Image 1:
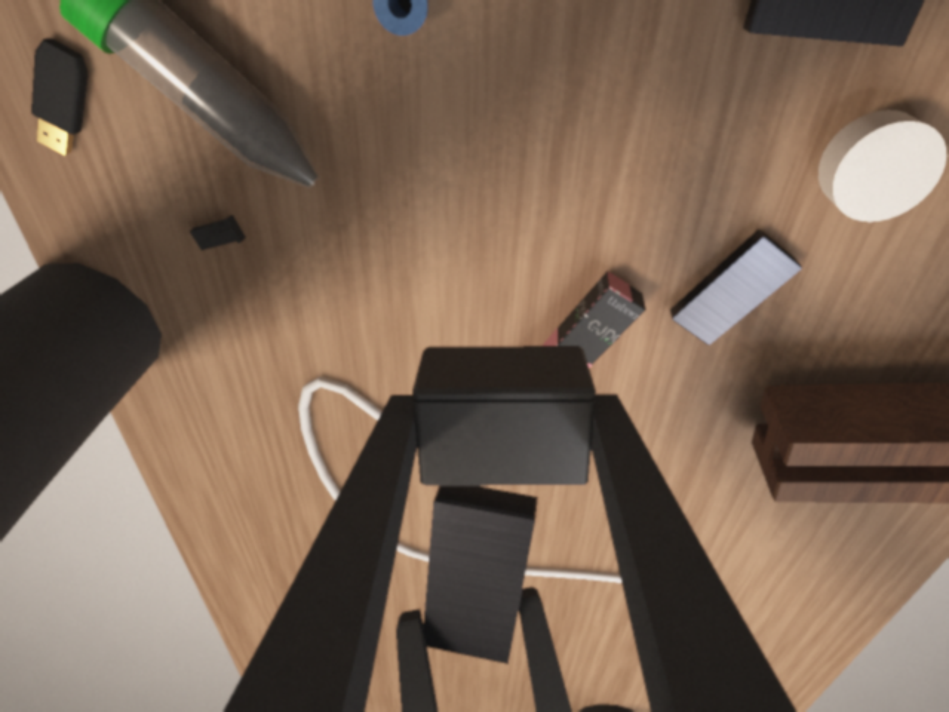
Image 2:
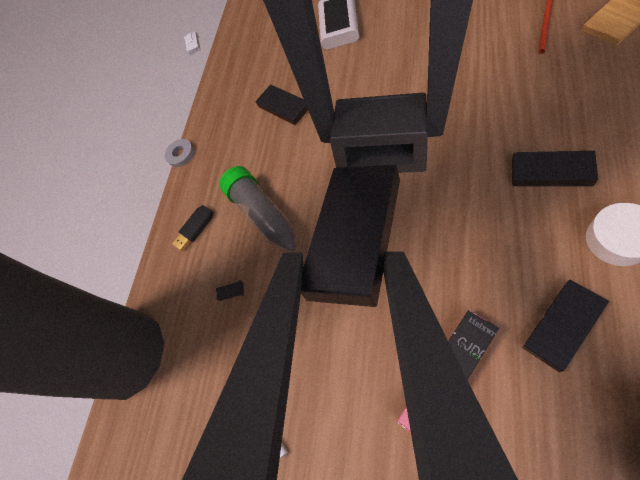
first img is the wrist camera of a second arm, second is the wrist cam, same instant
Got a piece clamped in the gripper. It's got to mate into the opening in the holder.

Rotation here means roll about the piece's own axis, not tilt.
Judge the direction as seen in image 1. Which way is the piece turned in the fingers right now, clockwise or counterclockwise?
Clockwise
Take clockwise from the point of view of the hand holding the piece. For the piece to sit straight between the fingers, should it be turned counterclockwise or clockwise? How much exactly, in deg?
Clockwise, 16 degrees
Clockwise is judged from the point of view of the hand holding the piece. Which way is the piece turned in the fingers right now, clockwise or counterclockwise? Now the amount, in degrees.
Counterclockwise, 16 degrees
